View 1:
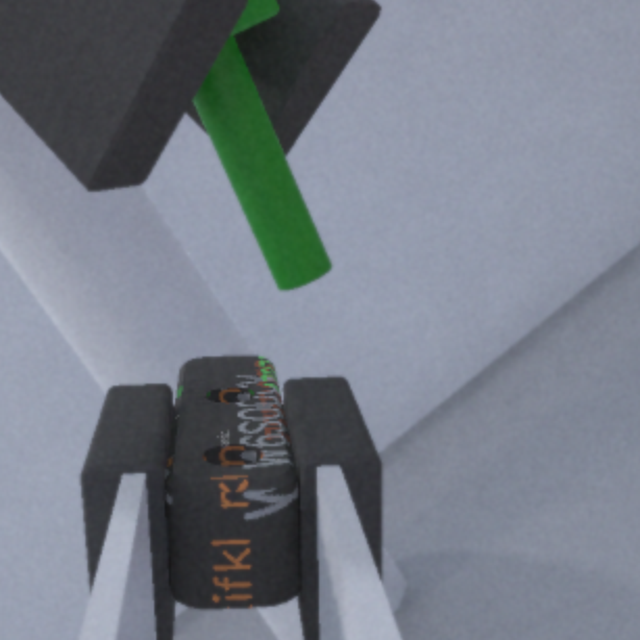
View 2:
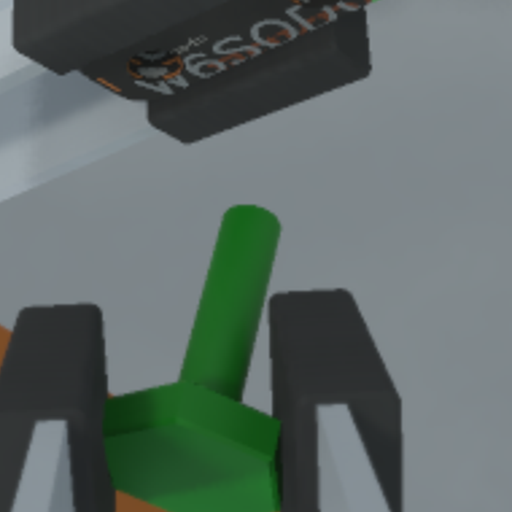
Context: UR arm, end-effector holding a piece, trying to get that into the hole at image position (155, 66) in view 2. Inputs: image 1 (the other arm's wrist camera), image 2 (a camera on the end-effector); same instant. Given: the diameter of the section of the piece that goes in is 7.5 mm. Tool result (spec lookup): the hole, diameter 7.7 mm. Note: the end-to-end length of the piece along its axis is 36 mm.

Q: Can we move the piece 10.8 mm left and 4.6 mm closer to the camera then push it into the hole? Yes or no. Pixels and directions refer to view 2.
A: No. Swing the piece's tail end 15° right and 17° farther from the camera, pivoting on its tip. Then make that move, and push it straight in.

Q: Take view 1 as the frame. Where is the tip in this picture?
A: (305, 277)

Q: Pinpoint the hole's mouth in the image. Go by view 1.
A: (233, 454)

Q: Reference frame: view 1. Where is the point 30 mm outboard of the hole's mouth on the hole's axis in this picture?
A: (223, 216)

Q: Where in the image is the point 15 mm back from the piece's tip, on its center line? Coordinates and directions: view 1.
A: (257, 169)

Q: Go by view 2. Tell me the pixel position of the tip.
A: (251, 224)

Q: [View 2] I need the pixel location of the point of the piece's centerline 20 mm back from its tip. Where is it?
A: (218, 354)

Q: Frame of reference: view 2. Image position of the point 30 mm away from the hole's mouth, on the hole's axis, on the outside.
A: (166, 283)

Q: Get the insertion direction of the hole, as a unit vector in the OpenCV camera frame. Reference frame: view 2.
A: [-0.05, -0.90, 0.42]

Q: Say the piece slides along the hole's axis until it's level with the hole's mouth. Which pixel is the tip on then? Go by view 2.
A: (239, 78)

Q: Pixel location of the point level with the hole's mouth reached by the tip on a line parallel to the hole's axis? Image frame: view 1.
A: (308, 435)
